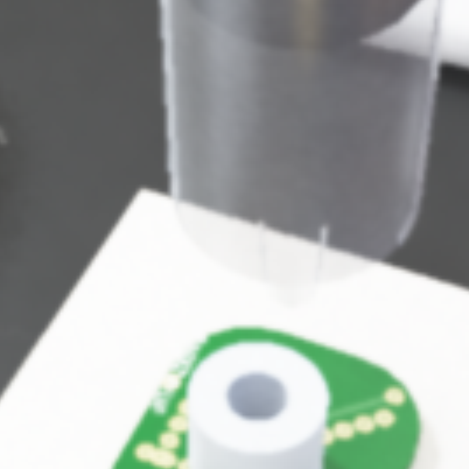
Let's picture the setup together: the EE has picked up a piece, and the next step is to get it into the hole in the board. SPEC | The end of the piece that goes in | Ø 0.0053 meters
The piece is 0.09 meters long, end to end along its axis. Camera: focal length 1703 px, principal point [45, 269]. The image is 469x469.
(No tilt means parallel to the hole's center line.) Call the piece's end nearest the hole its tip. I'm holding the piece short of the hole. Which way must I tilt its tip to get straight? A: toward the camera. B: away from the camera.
A

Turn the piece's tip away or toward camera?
toward

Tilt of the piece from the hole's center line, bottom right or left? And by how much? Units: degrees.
0°

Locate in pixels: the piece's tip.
[291, 285]

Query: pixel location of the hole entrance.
[257, 396]

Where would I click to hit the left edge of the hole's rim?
[224, 394]

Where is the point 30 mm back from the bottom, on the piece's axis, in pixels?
[301, 17]

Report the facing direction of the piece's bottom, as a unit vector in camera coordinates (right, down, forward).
[0.09, 0.59, 0.80]

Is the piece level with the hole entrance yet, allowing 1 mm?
No

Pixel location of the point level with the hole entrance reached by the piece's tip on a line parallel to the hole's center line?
[285, 393]
